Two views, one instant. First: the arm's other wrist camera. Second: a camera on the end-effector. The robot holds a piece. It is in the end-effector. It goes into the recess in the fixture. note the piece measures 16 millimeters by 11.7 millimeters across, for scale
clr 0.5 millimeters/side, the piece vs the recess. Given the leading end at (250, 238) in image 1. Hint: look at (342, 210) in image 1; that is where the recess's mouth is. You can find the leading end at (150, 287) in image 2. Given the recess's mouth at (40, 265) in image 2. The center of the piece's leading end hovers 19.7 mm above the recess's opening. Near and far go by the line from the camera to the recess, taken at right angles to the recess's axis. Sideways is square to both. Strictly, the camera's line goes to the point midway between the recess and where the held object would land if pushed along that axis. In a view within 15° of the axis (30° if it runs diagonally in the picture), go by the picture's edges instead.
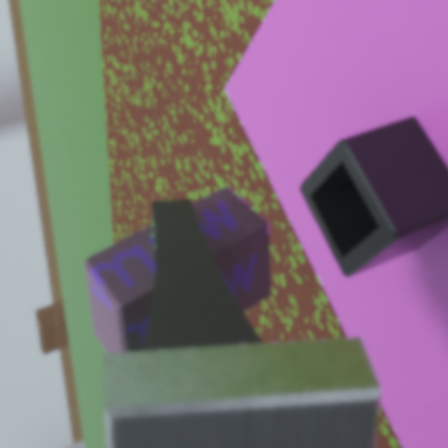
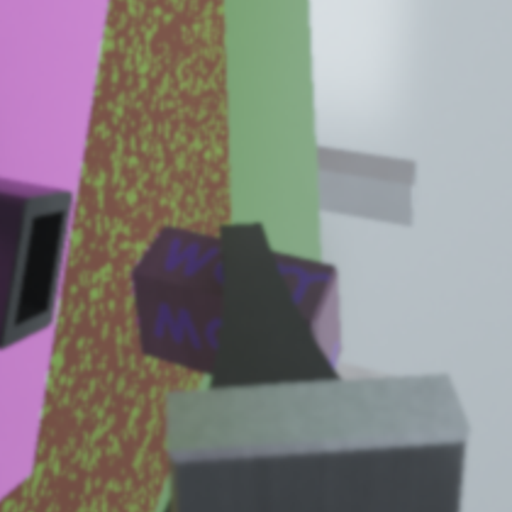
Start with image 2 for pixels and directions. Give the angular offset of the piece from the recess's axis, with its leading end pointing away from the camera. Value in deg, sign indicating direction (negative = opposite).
+8
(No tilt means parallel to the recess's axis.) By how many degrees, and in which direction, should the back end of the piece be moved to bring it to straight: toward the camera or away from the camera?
8°, away from the camera
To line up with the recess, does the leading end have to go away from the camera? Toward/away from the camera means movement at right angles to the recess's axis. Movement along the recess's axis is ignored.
No
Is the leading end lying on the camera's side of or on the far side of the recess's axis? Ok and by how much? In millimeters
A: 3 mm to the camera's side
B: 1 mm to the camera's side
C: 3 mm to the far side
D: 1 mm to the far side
D
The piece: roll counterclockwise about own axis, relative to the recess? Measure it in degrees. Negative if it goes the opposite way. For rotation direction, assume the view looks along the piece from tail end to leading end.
+32
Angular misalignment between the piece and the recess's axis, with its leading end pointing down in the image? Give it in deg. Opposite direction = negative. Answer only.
-2
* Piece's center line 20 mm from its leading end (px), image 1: (158, 291)
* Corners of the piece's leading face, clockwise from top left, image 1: (230, 188), (269, 222), (271, 289), (234, 252)
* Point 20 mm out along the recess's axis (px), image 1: (251, 243)
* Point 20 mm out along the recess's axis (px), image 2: (150, 289)
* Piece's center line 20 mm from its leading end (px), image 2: (265, 318)
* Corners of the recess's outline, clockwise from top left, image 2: (32, 216), (65, 209), (48, 311), (13, 327)
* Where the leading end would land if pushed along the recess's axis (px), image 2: (43, 263)
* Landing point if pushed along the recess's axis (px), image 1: (339, 205)
